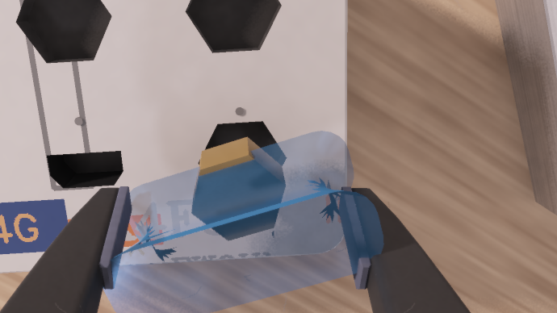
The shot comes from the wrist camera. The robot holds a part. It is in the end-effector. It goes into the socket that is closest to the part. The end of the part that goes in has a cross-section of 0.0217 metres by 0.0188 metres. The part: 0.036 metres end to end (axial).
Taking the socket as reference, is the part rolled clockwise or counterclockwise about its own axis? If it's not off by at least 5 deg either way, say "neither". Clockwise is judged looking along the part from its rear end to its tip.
counterclockwise
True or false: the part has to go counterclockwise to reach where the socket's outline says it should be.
False.
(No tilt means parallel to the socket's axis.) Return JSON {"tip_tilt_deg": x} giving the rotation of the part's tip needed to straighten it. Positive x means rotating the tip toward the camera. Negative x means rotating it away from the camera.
{"tip_tilt_deg": -9}
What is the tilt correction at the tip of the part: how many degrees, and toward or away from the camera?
9° away from the camera
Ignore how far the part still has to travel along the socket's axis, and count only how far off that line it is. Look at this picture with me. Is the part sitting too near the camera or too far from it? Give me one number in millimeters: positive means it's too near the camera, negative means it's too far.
-1 mm
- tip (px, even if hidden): (237, 177)
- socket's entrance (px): (242, 160)
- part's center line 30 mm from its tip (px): (239, 246)
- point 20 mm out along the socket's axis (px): (244, 184)
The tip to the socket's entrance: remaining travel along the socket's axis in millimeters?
Unclear from nearly end-on: roughly 0 to 15 mm. A look from the side would help.
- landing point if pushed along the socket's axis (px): (236, 165)
